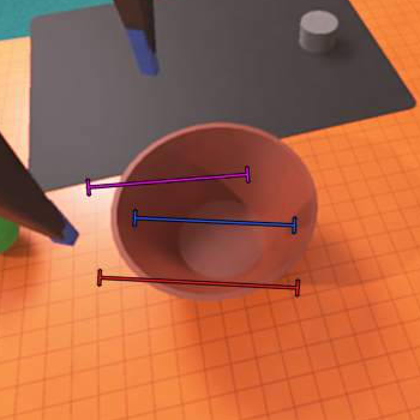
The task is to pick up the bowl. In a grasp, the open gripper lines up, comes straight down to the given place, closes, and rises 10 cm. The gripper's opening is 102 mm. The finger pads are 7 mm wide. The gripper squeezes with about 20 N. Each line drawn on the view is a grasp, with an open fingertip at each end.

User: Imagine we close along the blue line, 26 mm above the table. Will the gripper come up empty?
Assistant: Yes.
